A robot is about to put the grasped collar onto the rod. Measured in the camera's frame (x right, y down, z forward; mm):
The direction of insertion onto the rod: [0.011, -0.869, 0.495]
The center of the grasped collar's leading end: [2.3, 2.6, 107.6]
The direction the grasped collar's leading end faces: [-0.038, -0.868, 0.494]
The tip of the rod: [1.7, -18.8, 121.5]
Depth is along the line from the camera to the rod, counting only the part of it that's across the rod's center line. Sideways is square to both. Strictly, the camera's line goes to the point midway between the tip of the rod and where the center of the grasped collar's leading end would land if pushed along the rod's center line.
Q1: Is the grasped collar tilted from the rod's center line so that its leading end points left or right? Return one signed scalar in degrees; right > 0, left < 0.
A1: -2.8
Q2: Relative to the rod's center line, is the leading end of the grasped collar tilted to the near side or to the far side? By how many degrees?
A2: 0.1 degrees to the near side
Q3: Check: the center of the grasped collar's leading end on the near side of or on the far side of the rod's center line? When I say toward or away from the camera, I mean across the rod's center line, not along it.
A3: near side
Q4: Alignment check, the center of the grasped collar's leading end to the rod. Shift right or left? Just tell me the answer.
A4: left
